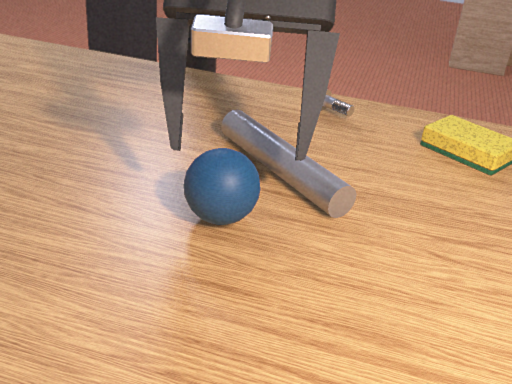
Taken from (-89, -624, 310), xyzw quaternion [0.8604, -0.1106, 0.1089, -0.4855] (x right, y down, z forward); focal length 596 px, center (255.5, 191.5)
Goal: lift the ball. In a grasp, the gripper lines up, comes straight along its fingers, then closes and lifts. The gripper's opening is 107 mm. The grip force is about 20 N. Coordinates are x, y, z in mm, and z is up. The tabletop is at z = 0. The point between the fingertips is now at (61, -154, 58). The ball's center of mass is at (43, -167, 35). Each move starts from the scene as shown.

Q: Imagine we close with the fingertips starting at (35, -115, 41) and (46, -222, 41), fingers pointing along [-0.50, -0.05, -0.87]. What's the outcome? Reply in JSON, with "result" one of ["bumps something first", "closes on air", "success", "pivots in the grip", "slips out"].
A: {"result": "success"}

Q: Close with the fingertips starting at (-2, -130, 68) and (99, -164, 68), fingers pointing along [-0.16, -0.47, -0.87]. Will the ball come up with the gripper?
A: No.

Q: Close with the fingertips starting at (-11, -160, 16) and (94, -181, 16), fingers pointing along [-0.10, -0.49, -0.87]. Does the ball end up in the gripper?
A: Yes.

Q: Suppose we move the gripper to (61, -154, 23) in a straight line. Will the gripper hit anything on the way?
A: No.

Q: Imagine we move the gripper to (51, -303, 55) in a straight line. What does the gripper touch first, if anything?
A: Nothing

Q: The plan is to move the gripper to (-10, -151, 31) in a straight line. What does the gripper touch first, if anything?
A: The ball

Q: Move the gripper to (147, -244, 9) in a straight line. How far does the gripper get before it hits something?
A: About 16 mm

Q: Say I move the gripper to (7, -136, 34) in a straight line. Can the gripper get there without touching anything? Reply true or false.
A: false
